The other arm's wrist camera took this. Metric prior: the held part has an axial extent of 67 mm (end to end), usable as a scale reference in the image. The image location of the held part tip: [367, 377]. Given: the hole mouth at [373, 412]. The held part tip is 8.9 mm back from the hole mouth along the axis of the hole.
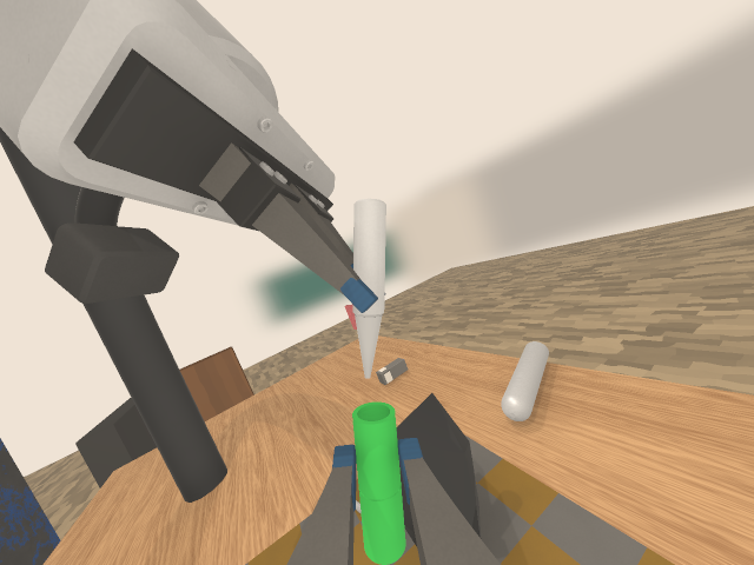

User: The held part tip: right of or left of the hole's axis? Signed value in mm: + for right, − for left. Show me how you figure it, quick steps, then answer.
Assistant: Tip at [367, 377], hole at [373, 412]
Gap along the axis ≈ 8.9 mm
Pushed straight in, it lands at [369, 399]
Its miss has a component of 3.1 px left
Scale that way ≈ 2.67 px/mm
Offset = 3.1 / 2.67 = 1.2 mm
=> -1.2

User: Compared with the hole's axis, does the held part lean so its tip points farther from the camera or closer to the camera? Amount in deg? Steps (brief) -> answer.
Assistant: If it were straight, the held part would be seen about 69° from end-on
It's seen about 68° from end-on
Its tail end leans 69 - 68 = 1° closer to the camera, so its tip points farther from the camera
=> farther, 1°

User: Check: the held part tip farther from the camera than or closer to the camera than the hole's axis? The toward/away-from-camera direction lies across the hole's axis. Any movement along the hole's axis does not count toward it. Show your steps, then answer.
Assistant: Tip at [367, 377], hole at [373, 412]
Gap along the axis ≈ 8.9 mm
Pushed straight in, it lands at [369, 399]
Its miss has a component of 12.8 px farther from the camera
Scale that way ≈ 1.29 px/mm
Offset = 12.8 / 1.29 = 9.9 mm
=> farther

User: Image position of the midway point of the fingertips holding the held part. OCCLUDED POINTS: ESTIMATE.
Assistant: [375, 302]

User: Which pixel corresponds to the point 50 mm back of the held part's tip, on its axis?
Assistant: [369, 249]

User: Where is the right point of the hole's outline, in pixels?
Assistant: [390, 410]

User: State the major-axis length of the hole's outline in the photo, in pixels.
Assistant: 33 px

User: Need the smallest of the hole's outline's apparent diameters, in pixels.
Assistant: 17 px

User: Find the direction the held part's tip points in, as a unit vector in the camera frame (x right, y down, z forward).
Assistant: [-0.02, 1.00, 0.06]

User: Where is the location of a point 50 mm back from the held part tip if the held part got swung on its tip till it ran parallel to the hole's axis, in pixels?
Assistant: [356, 249]

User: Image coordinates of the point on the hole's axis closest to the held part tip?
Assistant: [371, 387]
